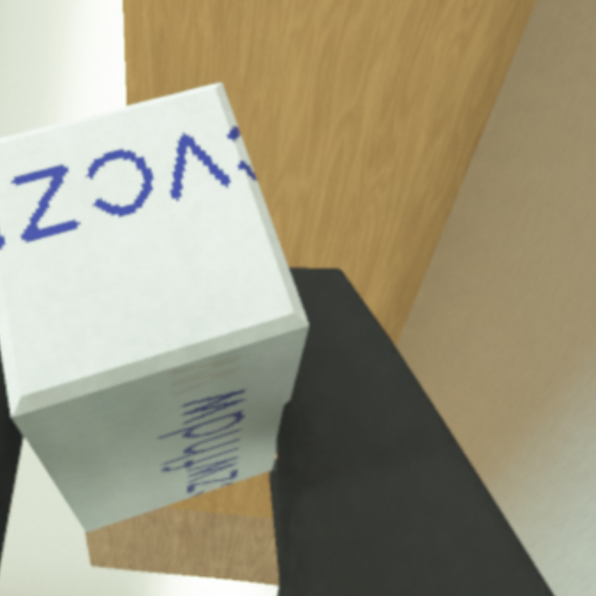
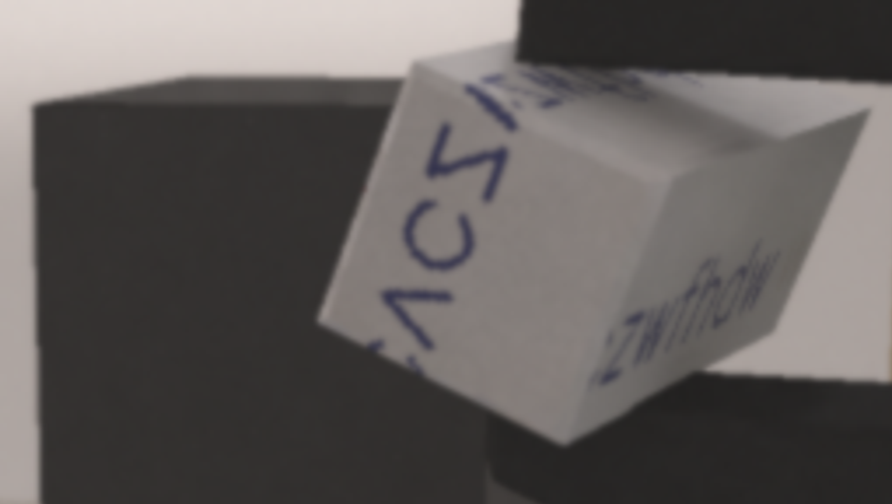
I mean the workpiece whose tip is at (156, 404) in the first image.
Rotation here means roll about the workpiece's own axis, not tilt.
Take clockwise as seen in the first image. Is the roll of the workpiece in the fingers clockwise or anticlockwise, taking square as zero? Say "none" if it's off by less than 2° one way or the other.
Anticlockwise
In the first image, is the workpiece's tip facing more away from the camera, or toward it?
Away
